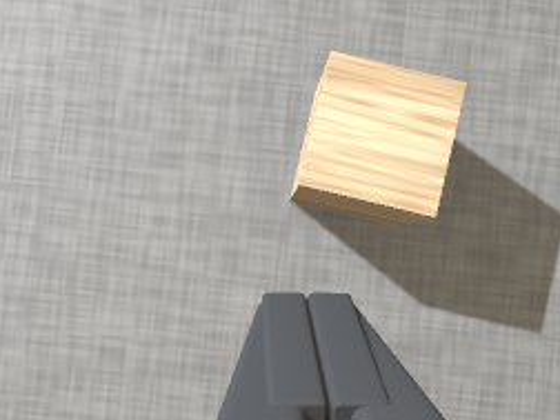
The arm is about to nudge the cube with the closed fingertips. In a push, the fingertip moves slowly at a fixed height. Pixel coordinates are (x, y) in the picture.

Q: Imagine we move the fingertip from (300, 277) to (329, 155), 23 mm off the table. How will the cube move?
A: It slides, and turns clockwise by about 20° (seen from above).
